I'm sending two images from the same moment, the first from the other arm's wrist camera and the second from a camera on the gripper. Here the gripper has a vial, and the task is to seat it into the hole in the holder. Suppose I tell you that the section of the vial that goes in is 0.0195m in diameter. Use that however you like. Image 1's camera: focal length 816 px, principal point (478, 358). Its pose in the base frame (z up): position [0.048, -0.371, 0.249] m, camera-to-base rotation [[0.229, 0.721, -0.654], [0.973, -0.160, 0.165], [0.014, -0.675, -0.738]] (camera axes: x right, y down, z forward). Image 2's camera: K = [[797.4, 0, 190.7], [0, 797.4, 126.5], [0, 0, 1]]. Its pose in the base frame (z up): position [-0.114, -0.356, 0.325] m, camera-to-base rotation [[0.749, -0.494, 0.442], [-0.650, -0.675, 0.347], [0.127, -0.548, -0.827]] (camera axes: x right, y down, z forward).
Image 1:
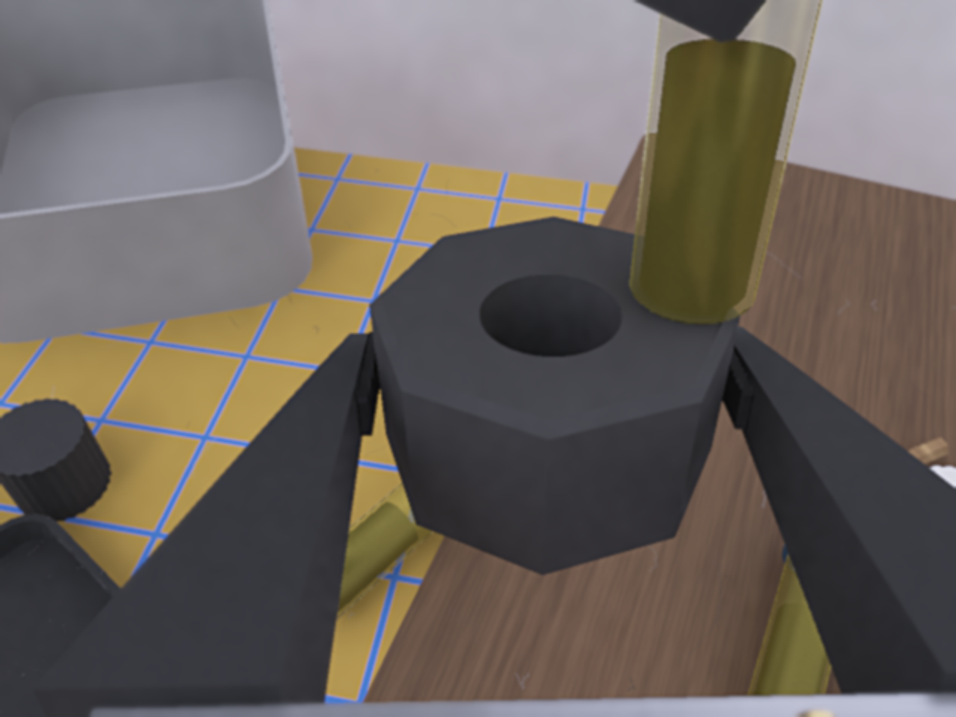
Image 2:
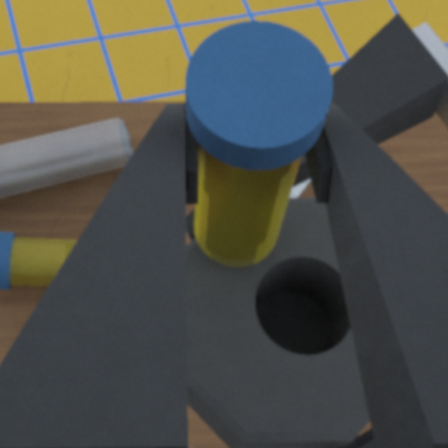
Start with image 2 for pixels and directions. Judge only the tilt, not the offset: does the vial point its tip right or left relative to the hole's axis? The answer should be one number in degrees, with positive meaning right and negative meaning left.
0.0
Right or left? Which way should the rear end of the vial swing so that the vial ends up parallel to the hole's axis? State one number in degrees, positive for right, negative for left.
0.0
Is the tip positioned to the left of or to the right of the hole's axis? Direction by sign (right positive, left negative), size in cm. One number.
-2.0
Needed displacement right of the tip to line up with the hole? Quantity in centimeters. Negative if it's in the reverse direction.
2.0
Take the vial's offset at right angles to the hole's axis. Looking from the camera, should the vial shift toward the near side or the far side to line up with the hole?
Near side
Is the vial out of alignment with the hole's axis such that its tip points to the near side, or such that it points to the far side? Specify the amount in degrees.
0.0°
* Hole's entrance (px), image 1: (550, 313)
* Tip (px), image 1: (690, 292)
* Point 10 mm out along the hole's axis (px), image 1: (552, 257)
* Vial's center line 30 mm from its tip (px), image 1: (721, 108)
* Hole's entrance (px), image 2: (304, 304)
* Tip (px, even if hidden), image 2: (236, 227)
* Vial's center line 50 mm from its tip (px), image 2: (251, 129)
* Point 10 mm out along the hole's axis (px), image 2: (310, 292)
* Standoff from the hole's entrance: 0.0 cm
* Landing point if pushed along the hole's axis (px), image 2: (236, 228)
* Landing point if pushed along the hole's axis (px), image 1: (690, 292)
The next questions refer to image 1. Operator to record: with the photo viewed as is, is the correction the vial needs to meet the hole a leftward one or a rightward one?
Leftward
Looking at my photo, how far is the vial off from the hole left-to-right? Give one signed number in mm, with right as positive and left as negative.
+21 mm
